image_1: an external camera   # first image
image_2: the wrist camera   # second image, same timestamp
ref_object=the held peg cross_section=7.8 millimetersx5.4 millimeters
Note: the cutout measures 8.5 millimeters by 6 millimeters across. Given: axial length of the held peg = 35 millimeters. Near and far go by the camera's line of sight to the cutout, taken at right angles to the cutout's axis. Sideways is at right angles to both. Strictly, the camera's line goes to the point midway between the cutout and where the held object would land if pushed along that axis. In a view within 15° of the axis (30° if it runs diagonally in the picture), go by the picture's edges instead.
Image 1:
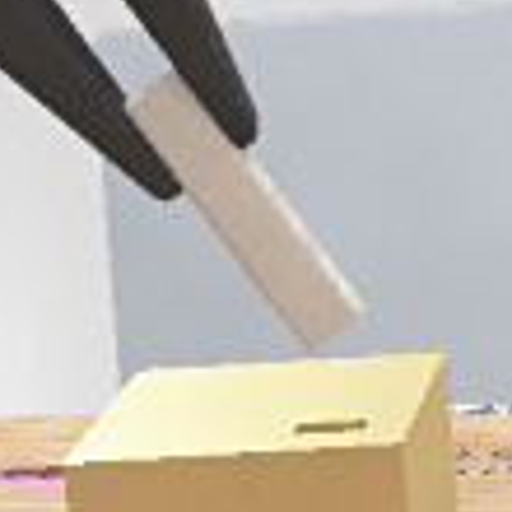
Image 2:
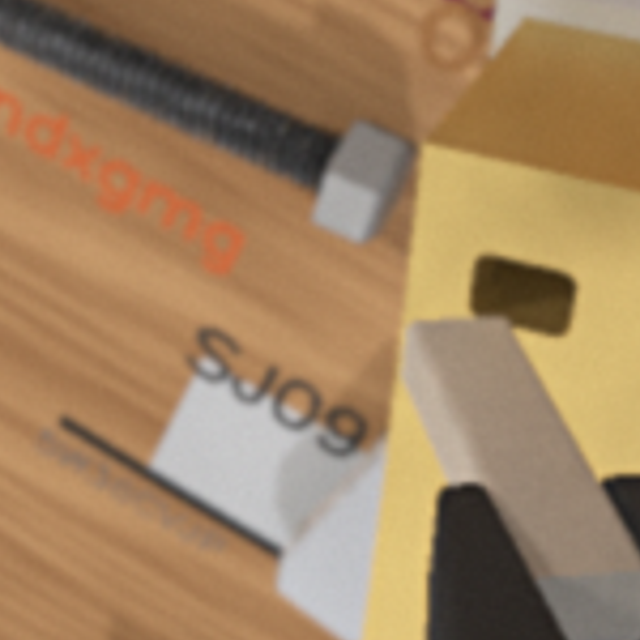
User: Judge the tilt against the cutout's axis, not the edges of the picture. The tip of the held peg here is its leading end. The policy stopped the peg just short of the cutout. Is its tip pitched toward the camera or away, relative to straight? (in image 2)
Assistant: Its tip is pitched away from the camera.
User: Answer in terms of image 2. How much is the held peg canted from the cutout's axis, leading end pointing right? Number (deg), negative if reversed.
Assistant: -26
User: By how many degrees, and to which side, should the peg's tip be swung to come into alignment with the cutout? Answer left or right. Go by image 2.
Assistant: 26 degrees, right
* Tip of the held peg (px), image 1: (335, 329)
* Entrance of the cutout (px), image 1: (330, 427)
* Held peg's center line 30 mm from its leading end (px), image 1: (177, 118)
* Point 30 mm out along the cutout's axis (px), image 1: (306, 166)
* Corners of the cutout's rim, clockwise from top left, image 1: (296, 423), (369, 419), (364, 430), (289, 434)
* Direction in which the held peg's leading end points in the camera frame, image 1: [0.60, 0.79, 0.11]
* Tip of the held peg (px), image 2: (456, 351)
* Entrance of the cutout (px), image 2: (522, 295)
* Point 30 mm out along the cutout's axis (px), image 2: (389, 505)
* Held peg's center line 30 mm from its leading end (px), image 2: (565, 570)
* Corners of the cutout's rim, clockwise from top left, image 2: (474, 249), (579, 274), (568, 341), (466, 316)
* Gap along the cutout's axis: 11.3 mm
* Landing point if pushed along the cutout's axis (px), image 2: (501, 281)
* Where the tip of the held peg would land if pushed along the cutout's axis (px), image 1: (344, 427)
